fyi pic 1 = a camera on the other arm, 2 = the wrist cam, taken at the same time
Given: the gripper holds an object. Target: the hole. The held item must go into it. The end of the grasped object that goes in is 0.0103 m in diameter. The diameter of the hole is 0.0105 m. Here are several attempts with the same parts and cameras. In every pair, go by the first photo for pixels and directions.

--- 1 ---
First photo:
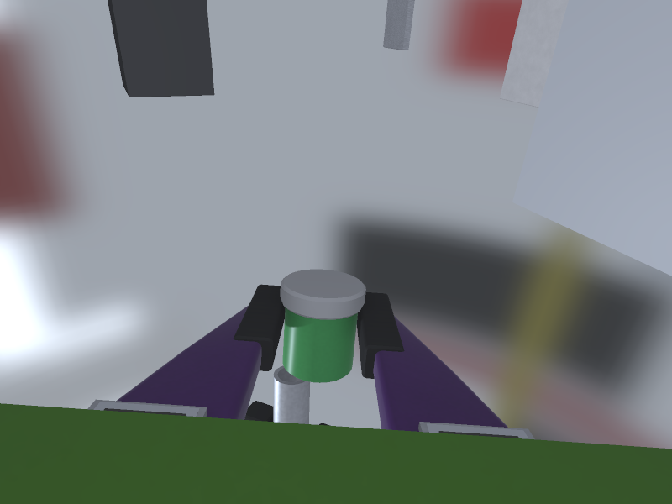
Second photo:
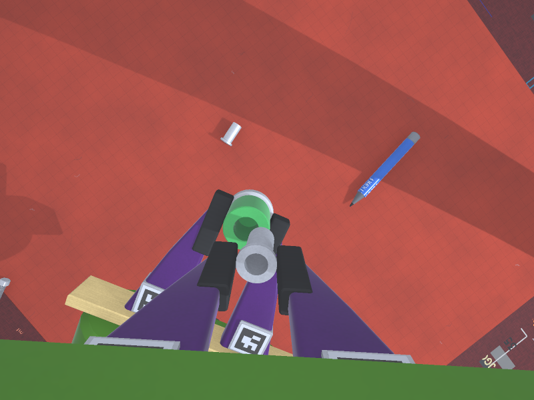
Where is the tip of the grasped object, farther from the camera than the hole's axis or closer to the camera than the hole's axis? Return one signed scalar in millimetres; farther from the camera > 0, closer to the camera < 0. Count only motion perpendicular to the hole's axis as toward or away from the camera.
+0.3
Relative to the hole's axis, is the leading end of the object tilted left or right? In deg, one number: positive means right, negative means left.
-2
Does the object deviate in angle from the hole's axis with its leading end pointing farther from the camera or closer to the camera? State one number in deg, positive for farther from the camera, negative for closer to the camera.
+1
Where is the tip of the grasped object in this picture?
(292, 374)
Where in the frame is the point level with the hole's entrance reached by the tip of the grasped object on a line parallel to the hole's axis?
(292, 361)

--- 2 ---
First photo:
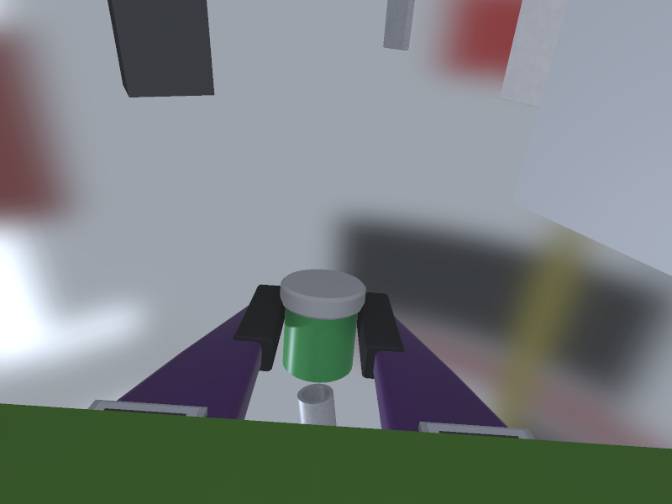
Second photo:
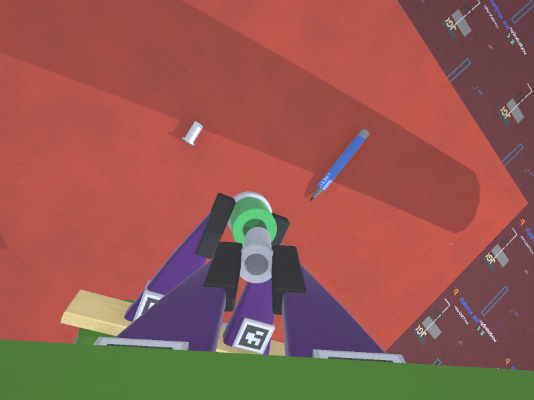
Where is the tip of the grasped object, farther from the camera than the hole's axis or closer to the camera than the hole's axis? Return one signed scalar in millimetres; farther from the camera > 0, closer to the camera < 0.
0.0
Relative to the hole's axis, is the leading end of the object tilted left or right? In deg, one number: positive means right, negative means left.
-9
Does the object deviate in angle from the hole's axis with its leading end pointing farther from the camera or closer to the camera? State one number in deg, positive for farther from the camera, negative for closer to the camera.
+3
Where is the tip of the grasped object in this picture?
(315, 393)
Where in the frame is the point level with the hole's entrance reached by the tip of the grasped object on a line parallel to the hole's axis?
(317, 363)
